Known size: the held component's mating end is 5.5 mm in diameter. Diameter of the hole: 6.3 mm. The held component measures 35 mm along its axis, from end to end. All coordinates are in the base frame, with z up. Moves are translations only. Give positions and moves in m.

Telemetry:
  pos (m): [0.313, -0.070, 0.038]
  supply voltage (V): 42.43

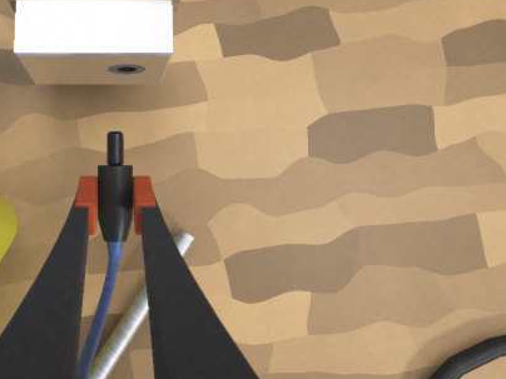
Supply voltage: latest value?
42.43 V
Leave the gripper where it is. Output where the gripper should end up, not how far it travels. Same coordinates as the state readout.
[0.313, -0.070, 0.038]
